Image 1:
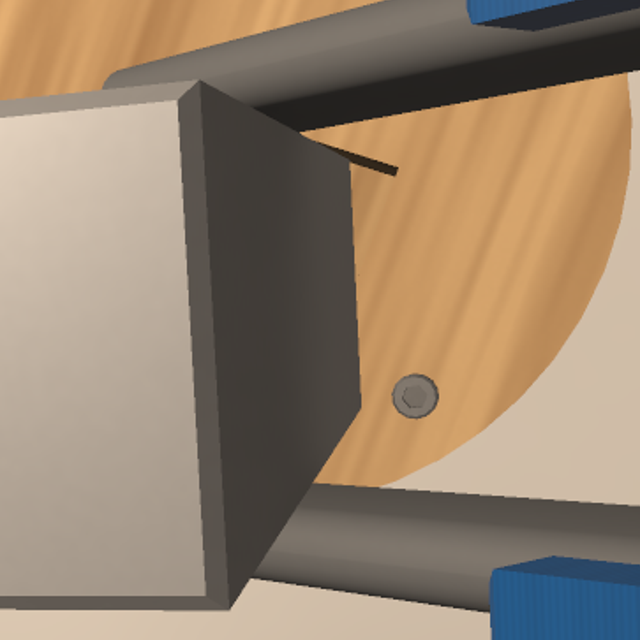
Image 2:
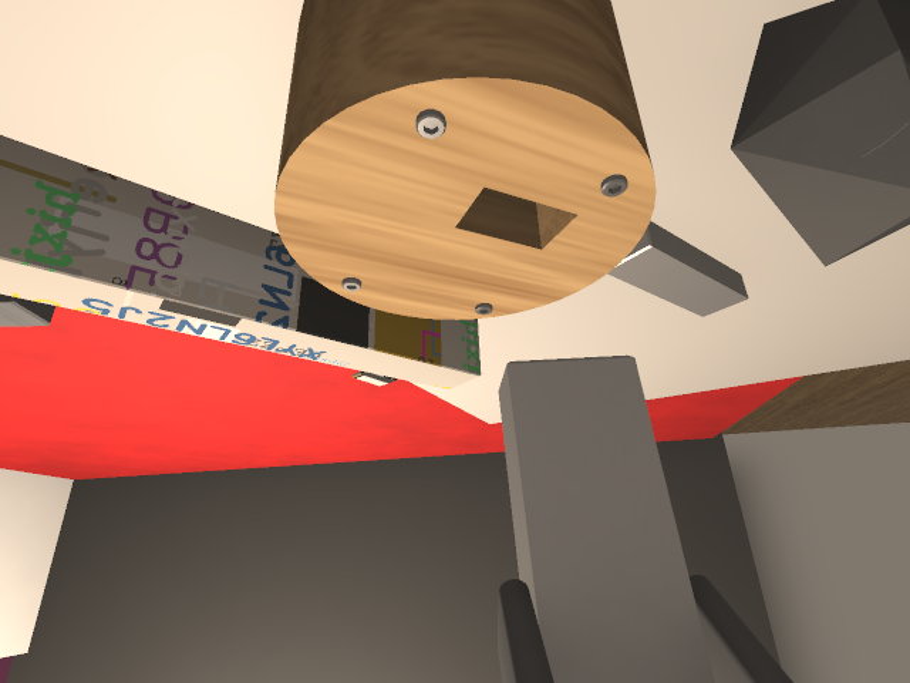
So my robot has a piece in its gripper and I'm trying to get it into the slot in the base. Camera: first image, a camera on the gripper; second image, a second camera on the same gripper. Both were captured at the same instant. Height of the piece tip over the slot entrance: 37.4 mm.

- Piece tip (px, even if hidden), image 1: (281, 289)
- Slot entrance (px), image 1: (303, 244)
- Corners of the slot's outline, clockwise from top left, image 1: (280, 129), (398, 167), (326, 359), (212, 318)
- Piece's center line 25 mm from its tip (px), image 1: (242, 301)
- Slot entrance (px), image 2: (515, 221)
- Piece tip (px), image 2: (561, 371)
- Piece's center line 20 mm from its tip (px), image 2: (580, 478)
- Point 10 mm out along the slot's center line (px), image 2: (519, 258)
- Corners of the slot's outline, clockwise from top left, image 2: (484, 187), (578, 214), (541, 249), (454, 227)
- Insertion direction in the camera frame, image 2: [-0.03, -0.92, 0.39]
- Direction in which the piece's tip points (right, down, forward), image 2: [-0.07, -0.90, 0.43]
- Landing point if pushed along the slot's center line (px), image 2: (541, 211)
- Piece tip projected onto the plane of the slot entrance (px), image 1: (333, 286)

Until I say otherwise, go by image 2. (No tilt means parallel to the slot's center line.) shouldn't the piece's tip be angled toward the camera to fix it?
yes

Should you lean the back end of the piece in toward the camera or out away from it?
away

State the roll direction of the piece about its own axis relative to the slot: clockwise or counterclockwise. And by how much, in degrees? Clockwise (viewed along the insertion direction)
23° counterclockwise

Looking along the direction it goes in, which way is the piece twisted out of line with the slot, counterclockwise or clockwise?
It's twisted 23° counterclockwise out of line.

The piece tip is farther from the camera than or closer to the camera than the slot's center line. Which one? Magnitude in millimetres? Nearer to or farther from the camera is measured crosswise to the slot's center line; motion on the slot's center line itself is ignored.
2 mm closer

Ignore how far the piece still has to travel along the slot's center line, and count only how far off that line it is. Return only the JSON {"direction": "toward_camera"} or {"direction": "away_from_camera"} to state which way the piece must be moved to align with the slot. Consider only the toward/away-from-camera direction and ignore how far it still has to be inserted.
{"direction": "away_from_camera"}
